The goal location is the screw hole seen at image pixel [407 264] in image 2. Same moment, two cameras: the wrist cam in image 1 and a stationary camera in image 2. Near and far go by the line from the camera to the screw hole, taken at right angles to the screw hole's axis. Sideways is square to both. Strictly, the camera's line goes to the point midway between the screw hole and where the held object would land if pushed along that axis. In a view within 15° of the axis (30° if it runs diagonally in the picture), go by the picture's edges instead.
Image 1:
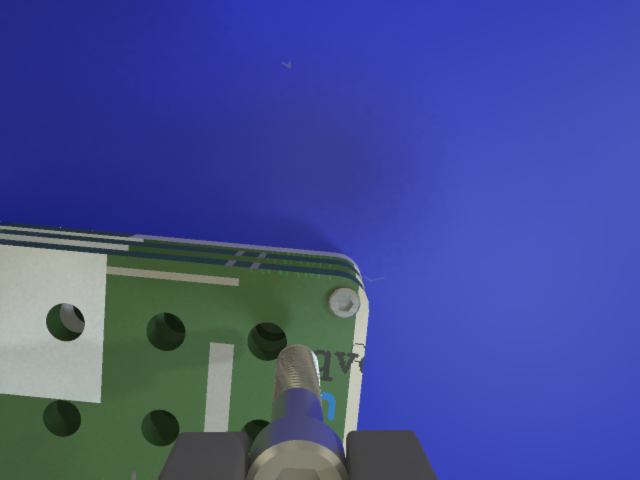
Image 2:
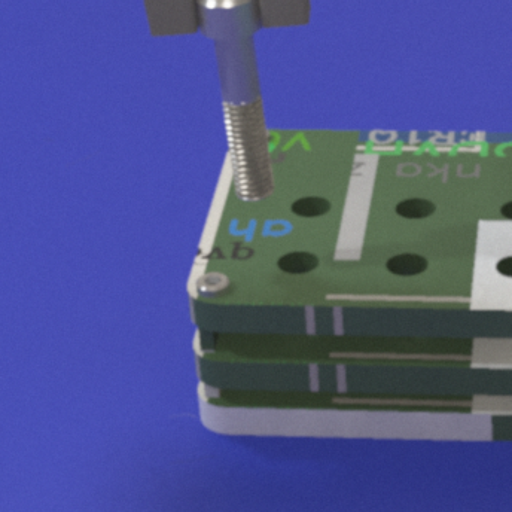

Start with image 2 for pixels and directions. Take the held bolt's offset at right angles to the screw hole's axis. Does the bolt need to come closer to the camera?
Yes.

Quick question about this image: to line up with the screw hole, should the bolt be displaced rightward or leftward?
It should be displaced rightward.

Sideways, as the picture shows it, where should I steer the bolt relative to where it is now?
Further right

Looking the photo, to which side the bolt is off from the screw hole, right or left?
Left

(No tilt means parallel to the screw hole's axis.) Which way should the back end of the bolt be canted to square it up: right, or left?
It should be canted right.

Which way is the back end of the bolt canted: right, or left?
It's canted left.

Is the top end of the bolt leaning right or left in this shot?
Left.
